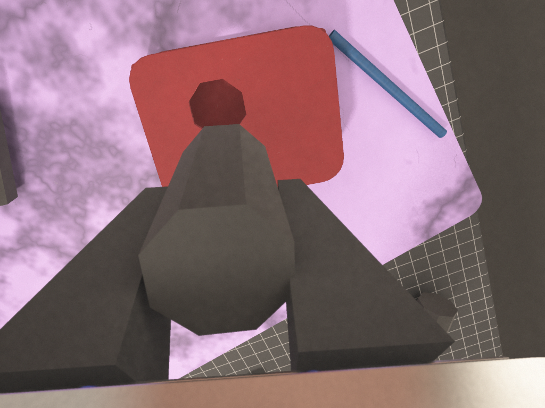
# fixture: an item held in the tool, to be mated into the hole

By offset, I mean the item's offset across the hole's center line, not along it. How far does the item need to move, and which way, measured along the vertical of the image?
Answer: 4.6 mm toward the top

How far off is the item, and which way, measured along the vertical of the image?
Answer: 4.6 mm toward the bottom

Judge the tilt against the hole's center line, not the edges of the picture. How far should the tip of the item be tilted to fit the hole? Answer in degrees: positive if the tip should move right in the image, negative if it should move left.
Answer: +2°

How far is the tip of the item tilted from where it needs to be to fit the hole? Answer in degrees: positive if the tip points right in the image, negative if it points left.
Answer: -2°

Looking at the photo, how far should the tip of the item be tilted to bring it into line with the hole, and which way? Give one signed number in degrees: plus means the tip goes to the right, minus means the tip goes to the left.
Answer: 2°

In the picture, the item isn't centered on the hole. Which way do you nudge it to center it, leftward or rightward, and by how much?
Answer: Leftward, 8.8 mm

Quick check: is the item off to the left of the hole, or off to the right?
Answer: It's off to the right.
